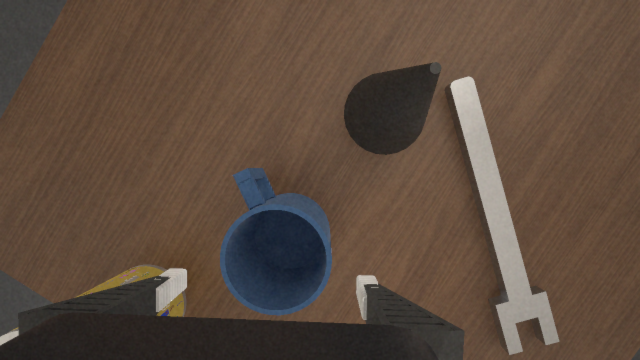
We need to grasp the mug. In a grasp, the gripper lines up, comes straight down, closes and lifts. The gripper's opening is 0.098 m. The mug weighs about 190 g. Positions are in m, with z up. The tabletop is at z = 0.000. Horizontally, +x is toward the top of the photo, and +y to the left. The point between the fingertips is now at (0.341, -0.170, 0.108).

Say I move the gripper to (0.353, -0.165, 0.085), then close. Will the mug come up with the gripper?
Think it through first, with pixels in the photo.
Open fingertips: (196, 247) and (345, 252)
Their height above the table: 0.085 m
Way in: clear.
Between the pads: nothing. They close 0.003 m short of it.
Answer: No.

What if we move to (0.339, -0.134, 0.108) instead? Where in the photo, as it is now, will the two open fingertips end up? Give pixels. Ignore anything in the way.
(127, 282) and (294, 289)
